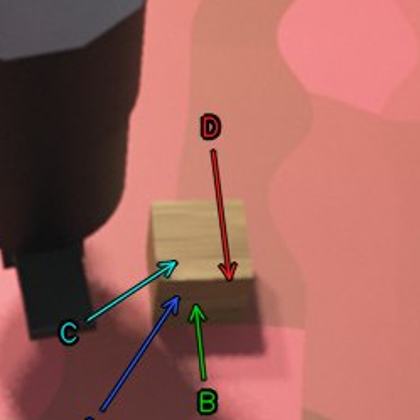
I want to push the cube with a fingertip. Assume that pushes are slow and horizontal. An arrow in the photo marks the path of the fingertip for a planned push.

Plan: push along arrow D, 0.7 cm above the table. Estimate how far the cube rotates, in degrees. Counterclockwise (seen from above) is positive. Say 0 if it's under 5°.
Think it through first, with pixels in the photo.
The push goes from (213, 151) to (229, 278).
In the photo, it goes mostly down.
The center of mass is at (196, 263). Projected to the push's height, it's at (194, 276).
The push's line passes right of the center of mass.
Pushing down, right of the center of mass, turns it clockwise.
Answer: -43
